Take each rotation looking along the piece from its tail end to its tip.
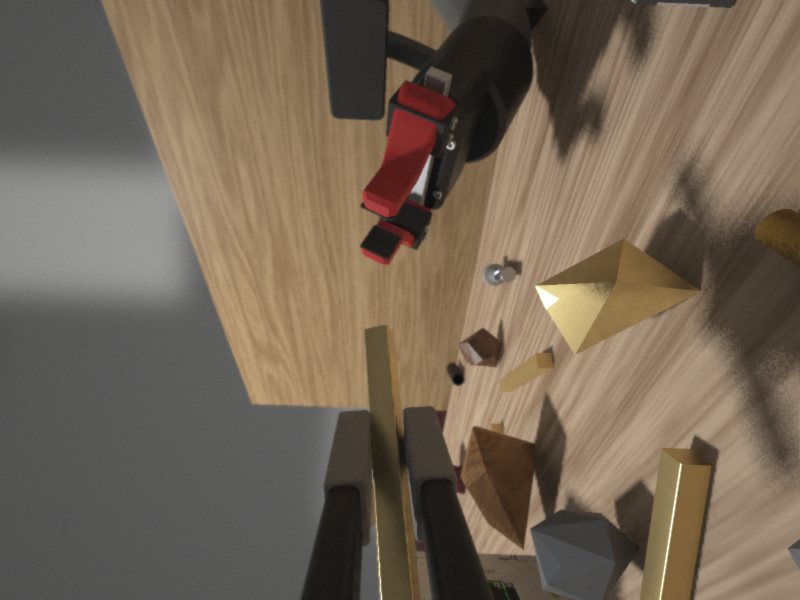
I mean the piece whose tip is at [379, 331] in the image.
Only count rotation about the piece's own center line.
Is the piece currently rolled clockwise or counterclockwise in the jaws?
Counterclockwise
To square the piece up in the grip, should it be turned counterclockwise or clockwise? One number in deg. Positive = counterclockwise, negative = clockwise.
-17
